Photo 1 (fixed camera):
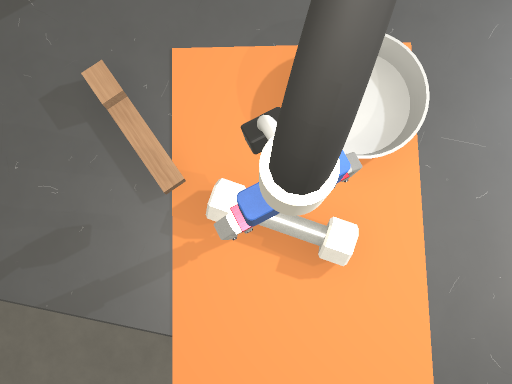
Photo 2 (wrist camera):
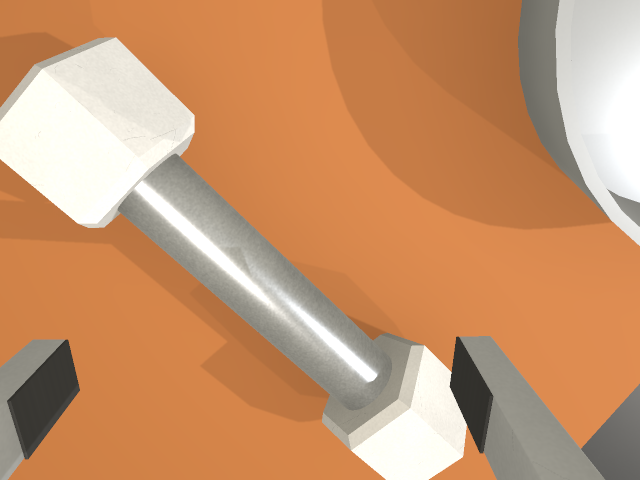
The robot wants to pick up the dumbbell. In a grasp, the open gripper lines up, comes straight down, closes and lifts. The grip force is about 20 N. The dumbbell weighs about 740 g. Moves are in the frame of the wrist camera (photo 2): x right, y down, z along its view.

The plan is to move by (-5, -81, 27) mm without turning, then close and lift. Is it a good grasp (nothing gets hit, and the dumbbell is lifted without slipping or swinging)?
No.

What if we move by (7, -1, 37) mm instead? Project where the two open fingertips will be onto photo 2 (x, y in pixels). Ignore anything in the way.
(168, 324) and (436, 322)

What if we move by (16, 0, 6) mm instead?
(161, 358) and (514, 356)

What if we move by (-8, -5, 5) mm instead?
(50, 337) and (409, 334)

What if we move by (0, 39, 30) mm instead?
(135, 472) and (419, 468)

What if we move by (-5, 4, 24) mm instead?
(105, 355) and (404, 352)
